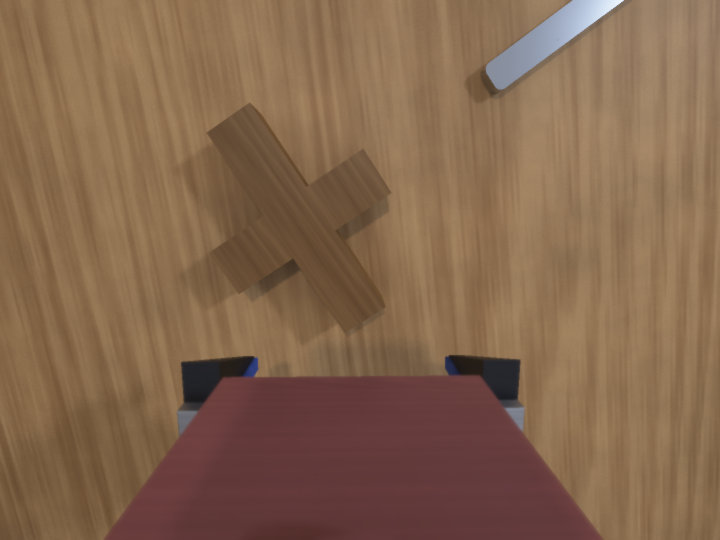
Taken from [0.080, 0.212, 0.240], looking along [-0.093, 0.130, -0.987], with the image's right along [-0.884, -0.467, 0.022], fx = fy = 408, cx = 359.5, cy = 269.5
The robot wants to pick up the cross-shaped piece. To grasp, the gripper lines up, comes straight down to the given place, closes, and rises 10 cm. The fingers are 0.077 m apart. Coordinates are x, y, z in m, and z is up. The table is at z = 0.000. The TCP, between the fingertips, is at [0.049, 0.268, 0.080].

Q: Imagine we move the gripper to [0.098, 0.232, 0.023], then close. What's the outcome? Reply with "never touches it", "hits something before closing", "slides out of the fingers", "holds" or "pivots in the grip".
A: holds

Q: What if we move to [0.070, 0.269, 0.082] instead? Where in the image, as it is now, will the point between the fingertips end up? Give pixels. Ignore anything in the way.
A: [305, 342]

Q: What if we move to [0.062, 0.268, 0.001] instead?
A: [333, 303]
